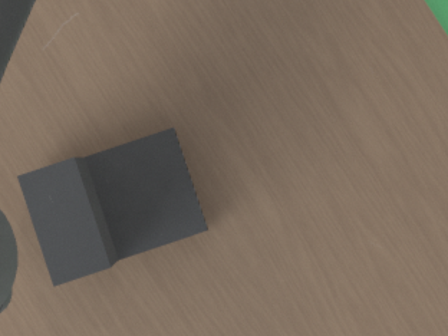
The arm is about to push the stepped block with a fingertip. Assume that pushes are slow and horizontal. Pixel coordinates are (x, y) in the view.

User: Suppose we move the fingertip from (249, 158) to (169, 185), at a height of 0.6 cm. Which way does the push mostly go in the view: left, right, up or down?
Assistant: left

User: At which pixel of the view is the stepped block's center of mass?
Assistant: (89, 212)

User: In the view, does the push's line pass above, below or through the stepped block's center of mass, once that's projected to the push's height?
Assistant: Through it

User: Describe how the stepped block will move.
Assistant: It slides along with almost no turn.
